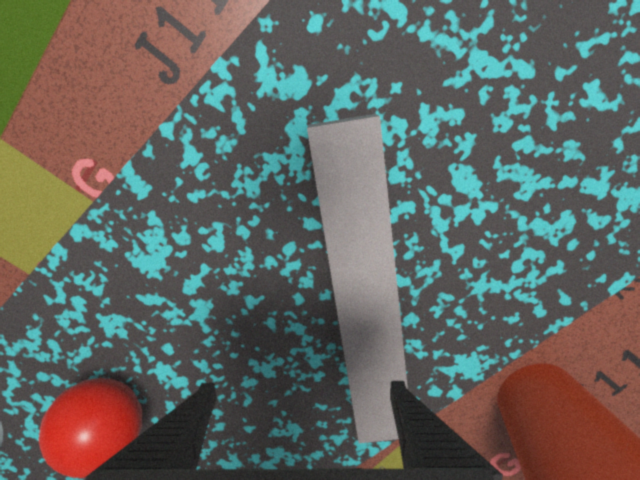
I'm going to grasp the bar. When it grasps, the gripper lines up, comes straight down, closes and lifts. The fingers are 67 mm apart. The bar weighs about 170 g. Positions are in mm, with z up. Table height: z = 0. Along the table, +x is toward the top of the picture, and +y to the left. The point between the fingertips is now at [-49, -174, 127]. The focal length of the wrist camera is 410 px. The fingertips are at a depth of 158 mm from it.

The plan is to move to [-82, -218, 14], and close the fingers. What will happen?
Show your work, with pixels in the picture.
Open fingertips: [326, 311] and [426, 310]
Their height above the table: 14 mm
Way in: clear.
The fingers overlap it by 6 mm from their tips.
Width at the pads: 41 mm
Once gripped, the pads press on it about 10° from head-on.
Weight: about 170 g
Center of mass: [366, 298], 9 mm horizontally from the middle of where it's gripped
The pads can hold that.
Answer: It's held firmly, and lifts cleanly.

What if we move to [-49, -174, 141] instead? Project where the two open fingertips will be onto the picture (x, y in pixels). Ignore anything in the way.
[206, 417] and [395, 415]

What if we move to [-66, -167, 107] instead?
[214, 388] and [364, 387]
